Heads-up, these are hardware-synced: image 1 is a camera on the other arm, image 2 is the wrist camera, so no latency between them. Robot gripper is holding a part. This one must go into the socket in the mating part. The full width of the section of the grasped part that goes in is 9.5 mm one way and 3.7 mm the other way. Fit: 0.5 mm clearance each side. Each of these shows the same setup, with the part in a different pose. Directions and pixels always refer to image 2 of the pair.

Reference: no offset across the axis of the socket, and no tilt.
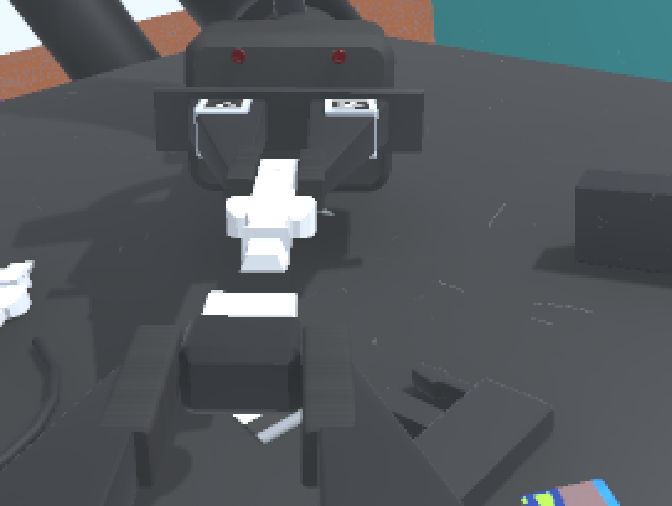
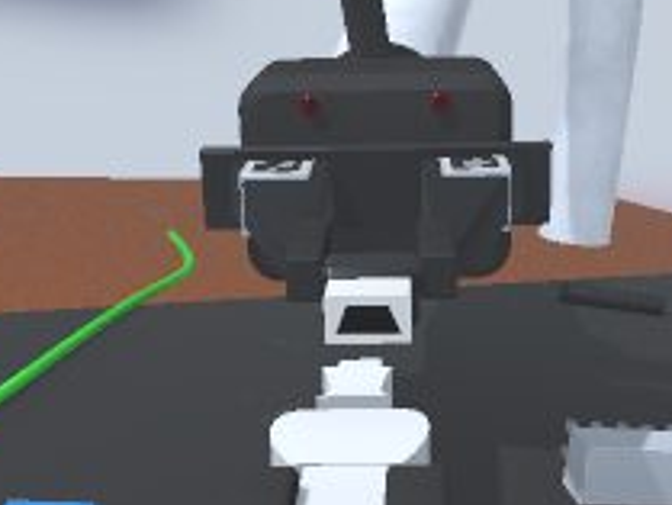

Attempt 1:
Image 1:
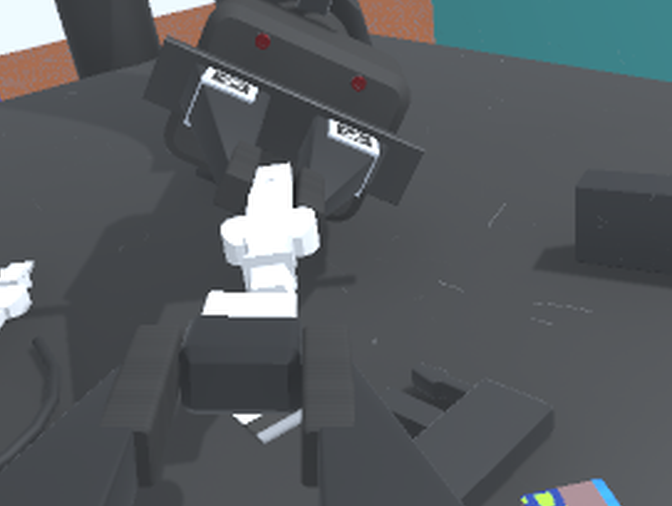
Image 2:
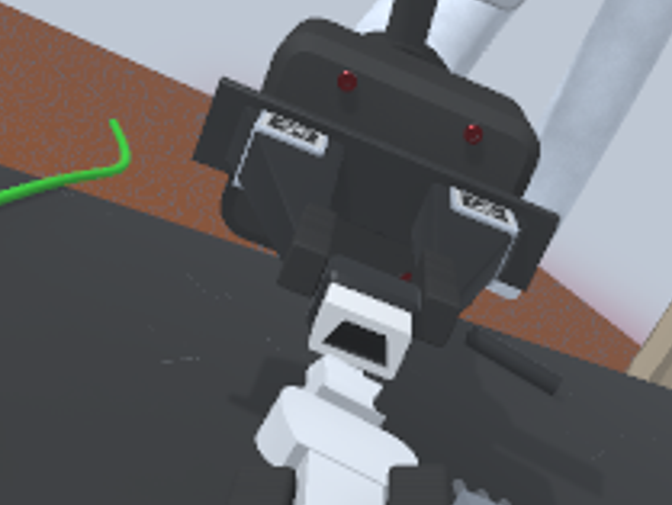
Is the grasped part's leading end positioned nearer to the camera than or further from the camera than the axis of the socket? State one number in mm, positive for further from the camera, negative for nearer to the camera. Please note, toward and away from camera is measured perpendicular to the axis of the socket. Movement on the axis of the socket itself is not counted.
+0.9
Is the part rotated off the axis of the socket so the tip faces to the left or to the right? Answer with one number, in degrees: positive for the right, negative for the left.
-3.6
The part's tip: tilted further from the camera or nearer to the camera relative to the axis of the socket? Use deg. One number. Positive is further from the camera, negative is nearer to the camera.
+1.7
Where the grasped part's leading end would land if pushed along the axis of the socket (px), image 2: (345, 344)

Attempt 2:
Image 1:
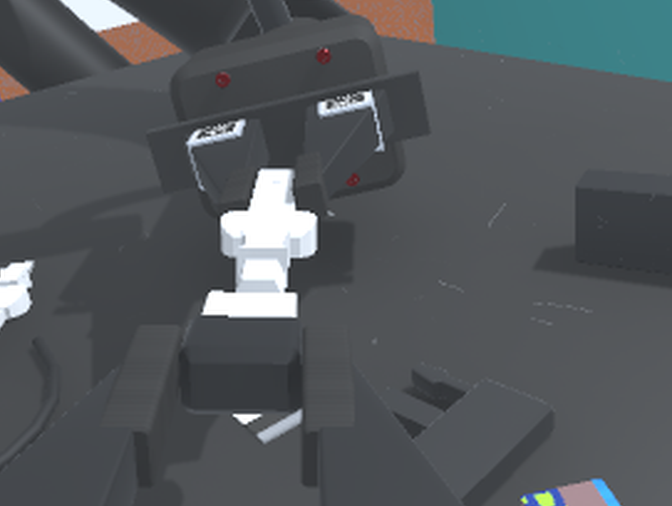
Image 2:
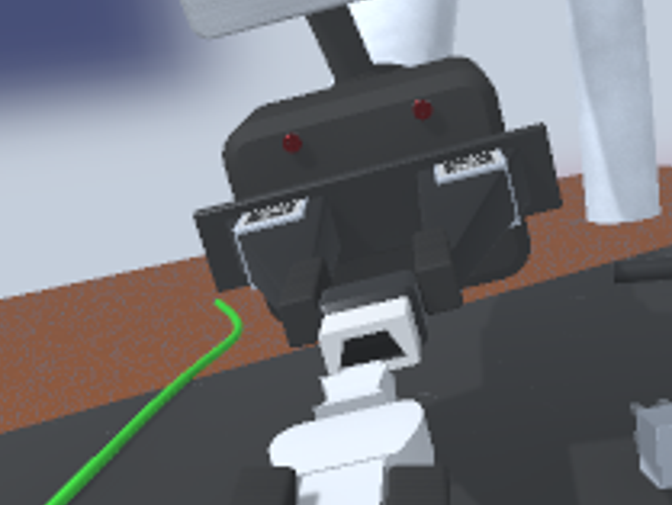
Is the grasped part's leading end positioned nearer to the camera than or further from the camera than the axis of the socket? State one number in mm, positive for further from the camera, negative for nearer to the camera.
-0.1
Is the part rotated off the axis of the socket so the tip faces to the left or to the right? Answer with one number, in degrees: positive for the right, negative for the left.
+0.3
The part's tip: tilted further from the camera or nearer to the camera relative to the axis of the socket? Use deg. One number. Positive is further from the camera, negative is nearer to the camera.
0.0
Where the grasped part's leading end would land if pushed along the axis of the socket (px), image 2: (368, 349)

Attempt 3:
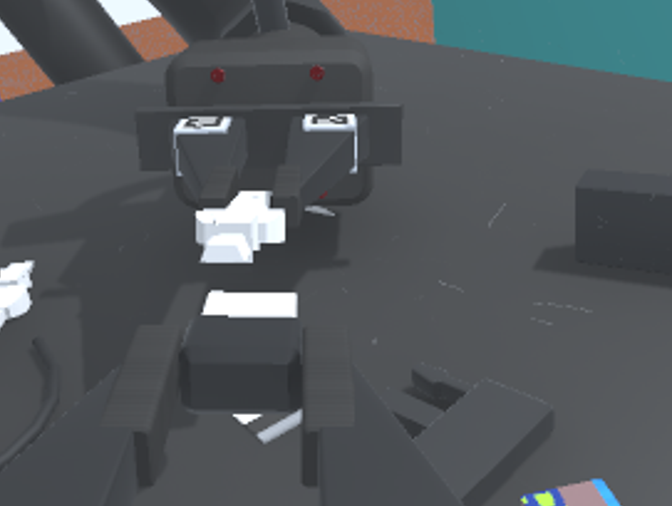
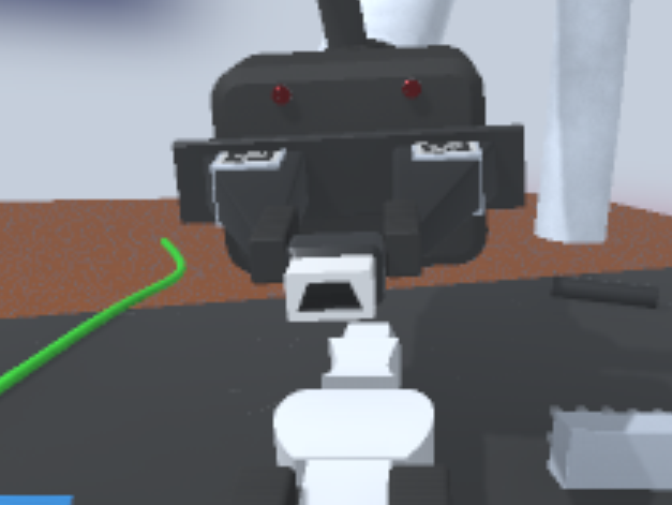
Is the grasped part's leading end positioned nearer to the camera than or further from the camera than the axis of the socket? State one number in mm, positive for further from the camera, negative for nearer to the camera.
-3.7
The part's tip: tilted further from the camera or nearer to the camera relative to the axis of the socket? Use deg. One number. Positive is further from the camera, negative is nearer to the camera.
-9.6
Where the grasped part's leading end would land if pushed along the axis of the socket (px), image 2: (375, 285)
